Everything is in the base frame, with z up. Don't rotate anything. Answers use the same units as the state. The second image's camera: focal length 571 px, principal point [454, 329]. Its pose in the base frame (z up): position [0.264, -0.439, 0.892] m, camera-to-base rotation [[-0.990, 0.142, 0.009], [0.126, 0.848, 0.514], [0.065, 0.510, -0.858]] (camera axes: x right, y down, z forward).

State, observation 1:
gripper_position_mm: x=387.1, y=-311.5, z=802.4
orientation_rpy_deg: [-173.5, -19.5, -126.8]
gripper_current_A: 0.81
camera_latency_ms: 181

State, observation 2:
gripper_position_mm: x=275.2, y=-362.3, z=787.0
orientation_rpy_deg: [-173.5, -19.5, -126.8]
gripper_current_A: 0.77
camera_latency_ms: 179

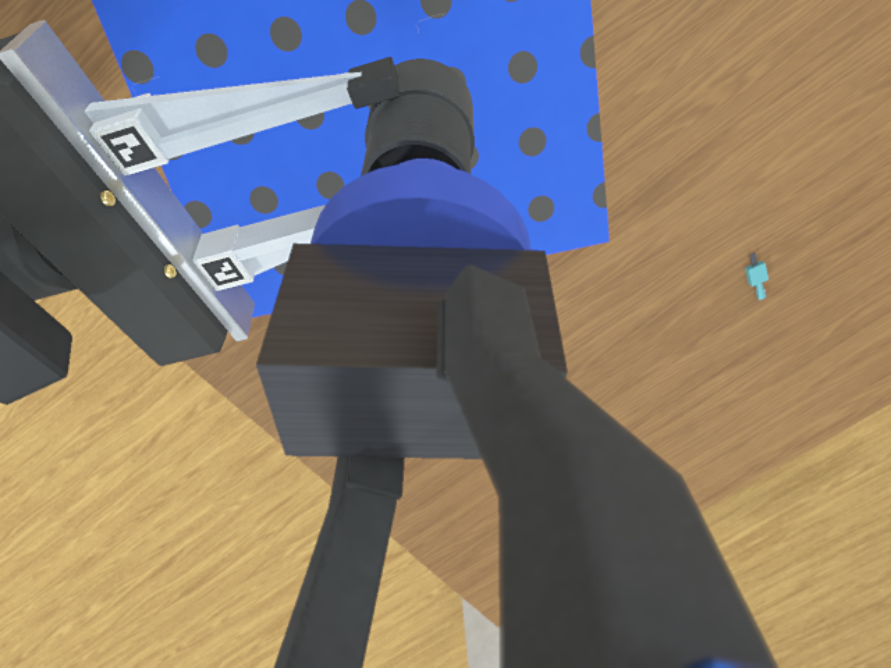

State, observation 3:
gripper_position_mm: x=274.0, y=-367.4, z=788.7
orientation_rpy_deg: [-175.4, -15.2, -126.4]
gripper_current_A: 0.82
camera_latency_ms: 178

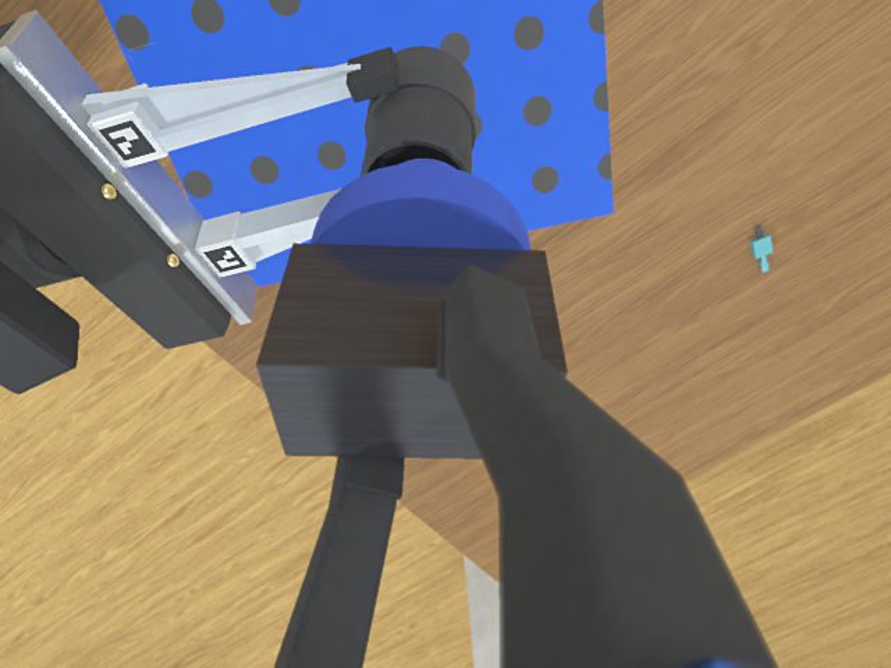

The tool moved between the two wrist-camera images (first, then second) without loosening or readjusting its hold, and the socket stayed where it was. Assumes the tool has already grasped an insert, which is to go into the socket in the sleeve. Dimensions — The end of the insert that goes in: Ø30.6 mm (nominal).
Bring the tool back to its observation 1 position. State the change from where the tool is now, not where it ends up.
x=113.1, y=55.9, z=13.7
